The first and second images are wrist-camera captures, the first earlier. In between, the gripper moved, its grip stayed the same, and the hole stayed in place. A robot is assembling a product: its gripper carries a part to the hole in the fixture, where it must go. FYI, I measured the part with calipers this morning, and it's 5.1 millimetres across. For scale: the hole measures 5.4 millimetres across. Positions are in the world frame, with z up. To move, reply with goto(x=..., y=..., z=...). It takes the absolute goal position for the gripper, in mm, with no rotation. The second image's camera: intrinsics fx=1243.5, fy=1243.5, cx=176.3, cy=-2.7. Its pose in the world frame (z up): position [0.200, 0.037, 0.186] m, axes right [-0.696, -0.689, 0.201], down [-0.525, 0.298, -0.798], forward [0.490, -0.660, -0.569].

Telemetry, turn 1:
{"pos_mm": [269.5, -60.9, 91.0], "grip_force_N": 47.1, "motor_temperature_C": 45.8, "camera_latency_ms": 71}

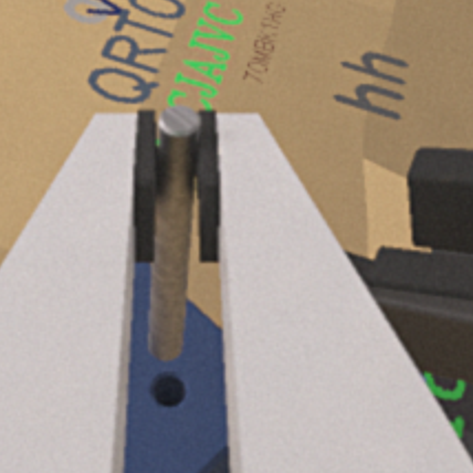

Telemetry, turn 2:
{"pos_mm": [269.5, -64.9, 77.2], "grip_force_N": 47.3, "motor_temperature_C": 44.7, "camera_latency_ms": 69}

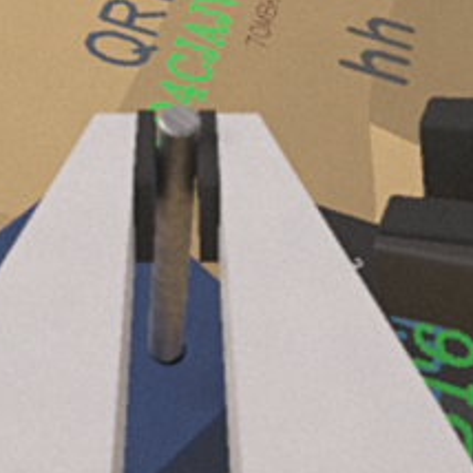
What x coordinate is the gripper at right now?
269.5 mm
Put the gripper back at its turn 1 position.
goto(x=269.5, y=-60.9, z=91.0)
